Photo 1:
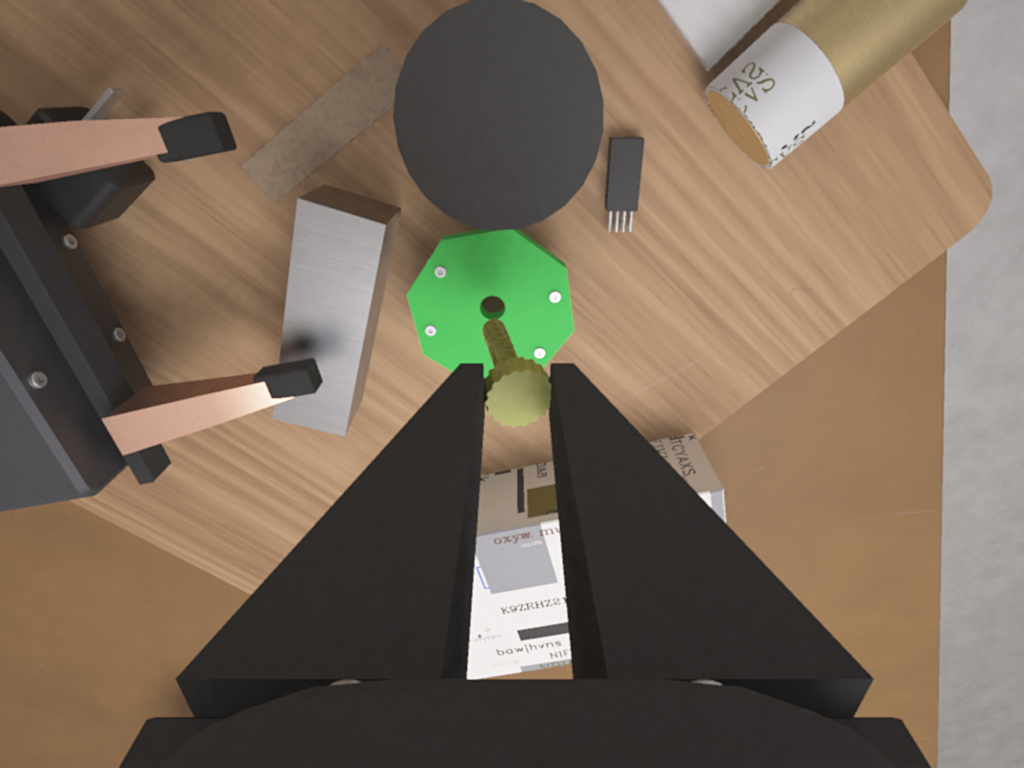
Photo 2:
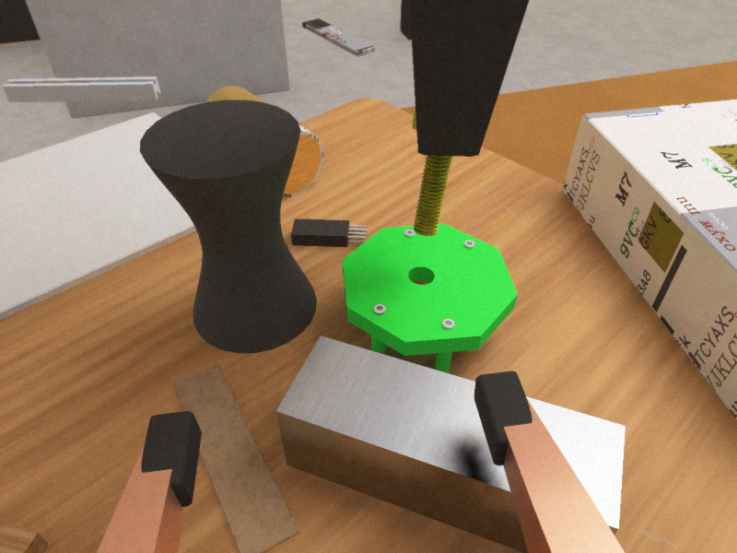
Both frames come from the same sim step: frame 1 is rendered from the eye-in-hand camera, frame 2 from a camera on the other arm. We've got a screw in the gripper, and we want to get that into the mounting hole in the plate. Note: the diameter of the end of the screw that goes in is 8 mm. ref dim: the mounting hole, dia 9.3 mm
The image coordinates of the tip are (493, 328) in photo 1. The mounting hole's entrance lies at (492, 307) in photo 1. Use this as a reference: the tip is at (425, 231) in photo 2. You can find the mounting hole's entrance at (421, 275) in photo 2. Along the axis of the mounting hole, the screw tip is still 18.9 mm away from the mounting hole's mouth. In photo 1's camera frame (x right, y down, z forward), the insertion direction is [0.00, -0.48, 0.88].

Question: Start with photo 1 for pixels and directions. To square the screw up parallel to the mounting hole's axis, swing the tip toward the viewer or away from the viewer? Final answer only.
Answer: away
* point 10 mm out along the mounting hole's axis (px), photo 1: (491, 318)
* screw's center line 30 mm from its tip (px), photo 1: (512, 379)
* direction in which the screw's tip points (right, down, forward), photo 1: [-0.21, -0.56, 0.80]
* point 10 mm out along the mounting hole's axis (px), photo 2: (423, 253)
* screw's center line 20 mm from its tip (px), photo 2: (435, 173)
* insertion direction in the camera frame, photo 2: [0.00, 0.73, 0.68]
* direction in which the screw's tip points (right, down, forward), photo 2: [-0.12, 0.85, 0.51]
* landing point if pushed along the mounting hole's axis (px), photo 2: (421, 273)
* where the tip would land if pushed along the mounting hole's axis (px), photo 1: (495, 308)
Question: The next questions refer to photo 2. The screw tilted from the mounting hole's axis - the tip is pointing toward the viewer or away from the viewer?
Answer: toward
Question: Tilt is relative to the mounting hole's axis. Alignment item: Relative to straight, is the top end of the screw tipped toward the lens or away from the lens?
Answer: The top end is tipped 13° away from the lens.
